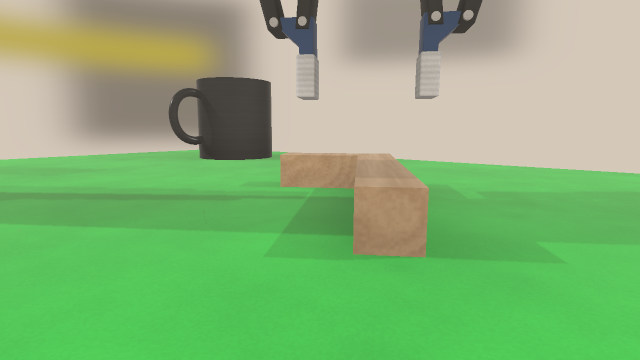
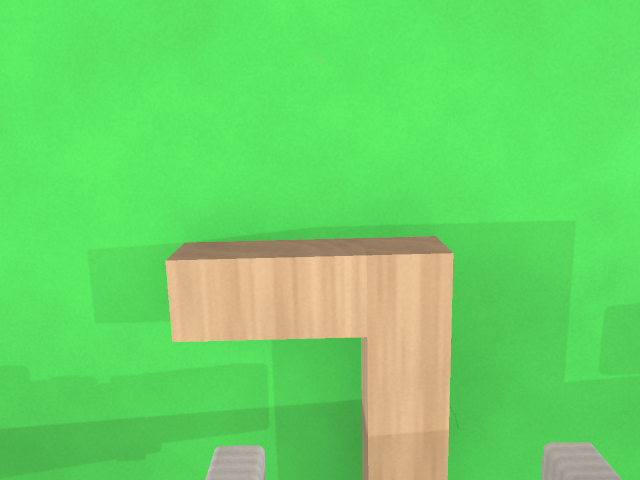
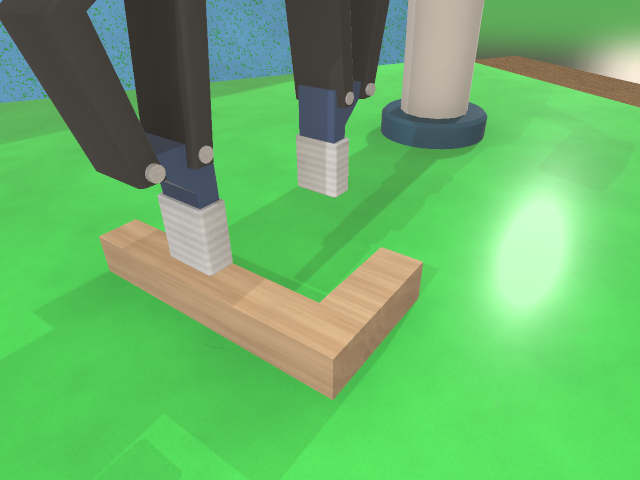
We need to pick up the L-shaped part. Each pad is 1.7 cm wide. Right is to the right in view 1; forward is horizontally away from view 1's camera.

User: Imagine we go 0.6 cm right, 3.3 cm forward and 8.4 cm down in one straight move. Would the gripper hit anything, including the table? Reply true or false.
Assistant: true
